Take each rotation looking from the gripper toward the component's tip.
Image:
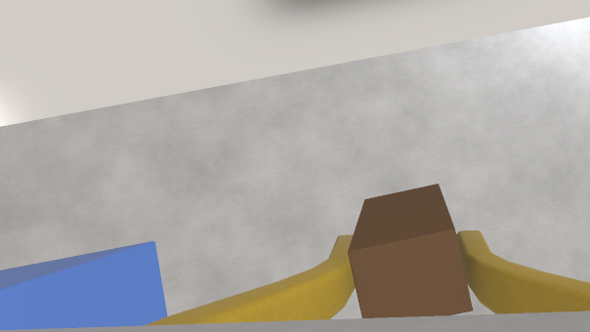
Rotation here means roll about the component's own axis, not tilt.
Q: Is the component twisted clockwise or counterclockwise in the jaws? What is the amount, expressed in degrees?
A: 10 degrees counterclockwise

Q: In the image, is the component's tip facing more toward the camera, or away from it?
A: away
